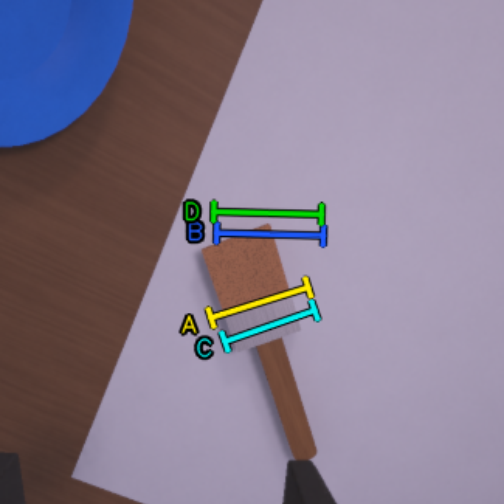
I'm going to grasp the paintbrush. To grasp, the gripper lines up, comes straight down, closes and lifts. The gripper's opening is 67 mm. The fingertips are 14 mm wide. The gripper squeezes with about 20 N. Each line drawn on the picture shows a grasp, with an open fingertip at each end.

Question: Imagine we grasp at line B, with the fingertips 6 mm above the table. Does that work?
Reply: No
